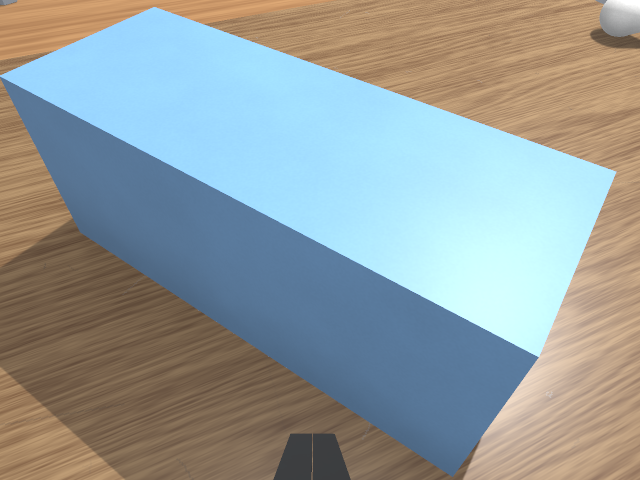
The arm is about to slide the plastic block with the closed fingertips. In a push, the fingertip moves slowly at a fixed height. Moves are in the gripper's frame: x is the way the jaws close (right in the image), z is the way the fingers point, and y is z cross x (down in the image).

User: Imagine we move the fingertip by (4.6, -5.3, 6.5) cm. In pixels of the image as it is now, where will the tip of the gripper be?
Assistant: (459, 178)

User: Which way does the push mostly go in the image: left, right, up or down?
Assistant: up

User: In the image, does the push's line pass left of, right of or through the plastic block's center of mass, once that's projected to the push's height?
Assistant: Right of it

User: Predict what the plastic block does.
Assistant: It slides, and turns counterclockwise by about 35° (seen from above).
